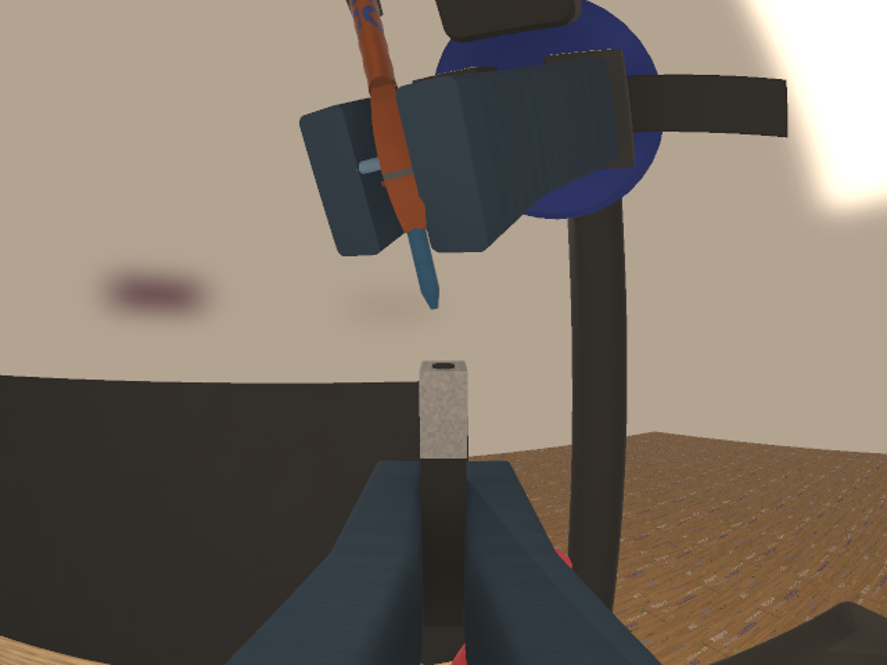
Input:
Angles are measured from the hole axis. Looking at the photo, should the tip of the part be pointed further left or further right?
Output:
It should be pointed further left.
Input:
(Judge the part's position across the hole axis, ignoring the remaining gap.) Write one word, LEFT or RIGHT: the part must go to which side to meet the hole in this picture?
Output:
RIGHT
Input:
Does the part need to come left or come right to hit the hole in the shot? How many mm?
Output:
Right, 1.1 mm
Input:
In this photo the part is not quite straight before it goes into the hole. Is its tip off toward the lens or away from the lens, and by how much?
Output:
Away from the lens, 4°
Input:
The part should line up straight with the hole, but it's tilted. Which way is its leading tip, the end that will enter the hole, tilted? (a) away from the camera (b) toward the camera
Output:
a
